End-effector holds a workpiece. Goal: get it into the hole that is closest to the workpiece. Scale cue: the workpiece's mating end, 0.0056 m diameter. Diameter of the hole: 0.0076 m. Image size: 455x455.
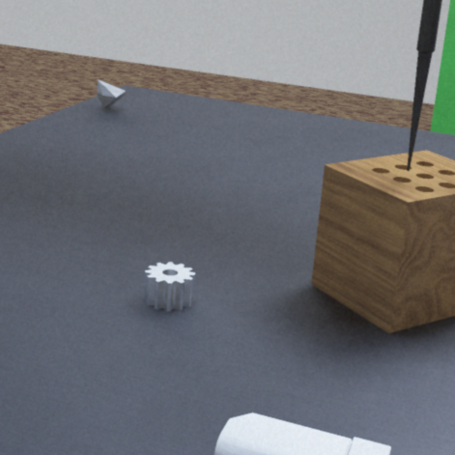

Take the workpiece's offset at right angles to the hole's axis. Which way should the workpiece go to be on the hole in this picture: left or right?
left
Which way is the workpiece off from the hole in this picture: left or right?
right
